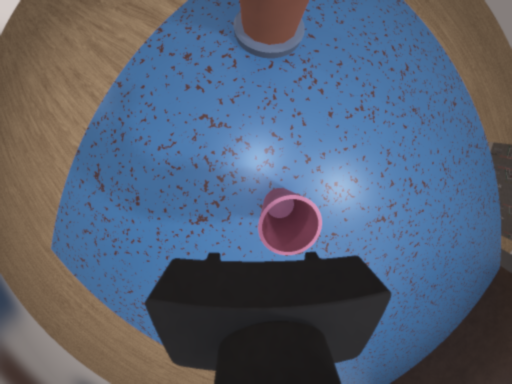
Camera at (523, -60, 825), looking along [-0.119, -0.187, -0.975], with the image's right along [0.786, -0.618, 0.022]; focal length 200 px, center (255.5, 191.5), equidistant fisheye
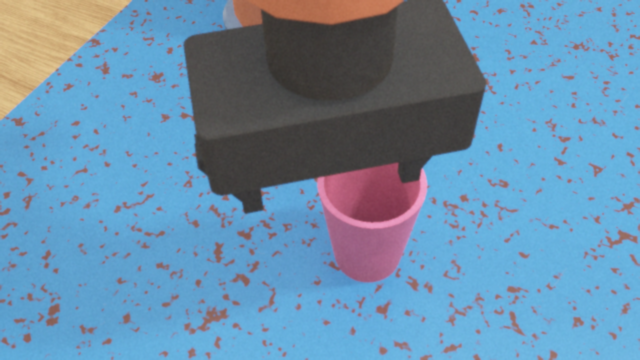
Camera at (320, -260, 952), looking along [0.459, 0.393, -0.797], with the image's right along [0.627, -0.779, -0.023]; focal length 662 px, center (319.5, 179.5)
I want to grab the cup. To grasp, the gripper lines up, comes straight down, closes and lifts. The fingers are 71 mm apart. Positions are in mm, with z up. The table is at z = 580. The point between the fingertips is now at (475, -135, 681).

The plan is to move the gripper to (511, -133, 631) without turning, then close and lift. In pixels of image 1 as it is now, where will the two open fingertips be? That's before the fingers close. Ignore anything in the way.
(252, 211) and (318, 210)

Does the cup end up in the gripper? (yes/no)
yes
